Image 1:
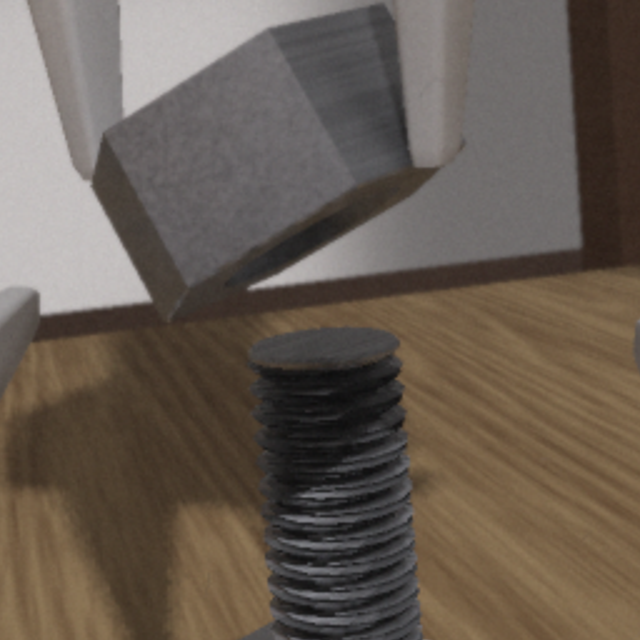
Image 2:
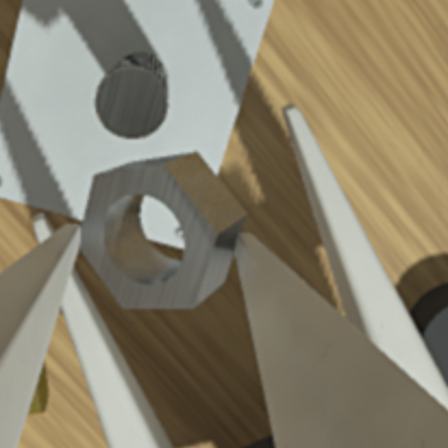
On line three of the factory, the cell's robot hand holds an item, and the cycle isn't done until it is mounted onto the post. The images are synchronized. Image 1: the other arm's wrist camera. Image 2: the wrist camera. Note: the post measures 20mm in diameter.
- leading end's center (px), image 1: [312, 237]
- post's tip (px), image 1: [323, 342]
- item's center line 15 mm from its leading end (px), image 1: [242, 113]
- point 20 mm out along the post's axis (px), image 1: [310, 184]
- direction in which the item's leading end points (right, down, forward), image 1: [0.49, 0.86, -0.14]
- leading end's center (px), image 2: [177, 220]
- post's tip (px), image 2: [131, 103]
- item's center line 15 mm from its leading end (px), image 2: [146, 237]
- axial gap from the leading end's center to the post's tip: 17.1 mm
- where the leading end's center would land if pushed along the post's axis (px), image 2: [176, 200]
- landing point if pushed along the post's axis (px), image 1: [325, 399]
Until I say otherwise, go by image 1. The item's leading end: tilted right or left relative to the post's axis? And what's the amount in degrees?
right, 25°
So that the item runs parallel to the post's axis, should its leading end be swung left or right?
left
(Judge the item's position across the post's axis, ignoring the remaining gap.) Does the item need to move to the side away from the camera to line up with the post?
Yes
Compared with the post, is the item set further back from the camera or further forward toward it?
Further forward
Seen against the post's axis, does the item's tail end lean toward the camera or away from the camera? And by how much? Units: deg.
away, 14°
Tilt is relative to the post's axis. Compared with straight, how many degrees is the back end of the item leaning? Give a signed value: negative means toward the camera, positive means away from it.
+14°
